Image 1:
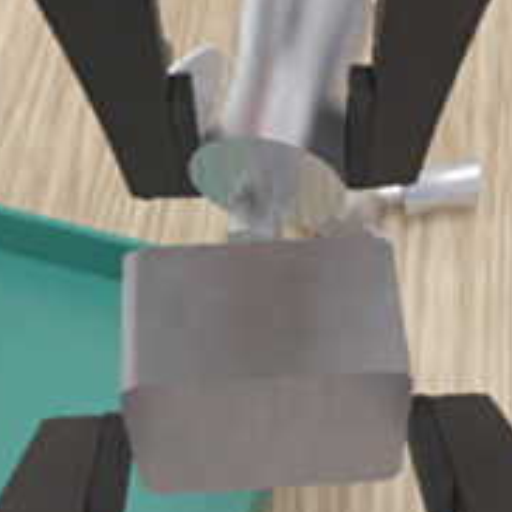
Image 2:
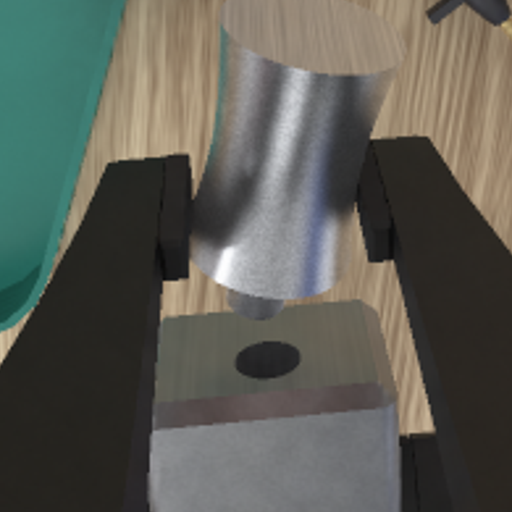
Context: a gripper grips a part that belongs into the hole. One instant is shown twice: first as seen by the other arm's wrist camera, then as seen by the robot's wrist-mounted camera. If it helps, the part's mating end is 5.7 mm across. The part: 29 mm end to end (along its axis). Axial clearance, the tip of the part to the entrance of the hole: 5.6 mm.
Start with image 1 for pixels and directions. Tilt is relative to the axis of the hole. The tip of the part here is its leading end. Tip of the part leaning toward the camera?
No
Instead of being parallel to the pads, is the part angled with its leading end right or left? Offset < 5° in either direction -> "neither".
left
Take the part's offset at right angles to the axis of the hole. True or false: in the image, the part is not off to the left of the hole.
False
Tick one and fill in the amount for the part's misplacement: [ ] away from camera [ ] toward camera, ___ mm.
Away from camera, 2 mm
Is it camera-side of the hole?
No.
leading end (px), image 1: x=253, y=244
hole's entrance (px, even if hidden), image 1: x=263, y=277
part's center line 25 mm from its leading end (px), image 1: x=299, y=43
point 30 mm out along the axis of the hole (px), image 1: x=251, y=62
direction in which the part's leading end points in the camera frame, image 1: [-0.17, 0.89, -0.42]
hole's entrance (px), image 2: x=267, y=359
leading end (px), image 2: x=254, y=301
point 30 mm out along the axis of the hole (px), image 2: x=241, y=63
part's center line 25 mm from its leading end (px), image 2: x=303, y=73
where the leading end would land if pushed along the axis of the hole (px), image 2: x=259, y=350
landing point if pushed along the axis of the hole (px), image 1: x=255, y=289
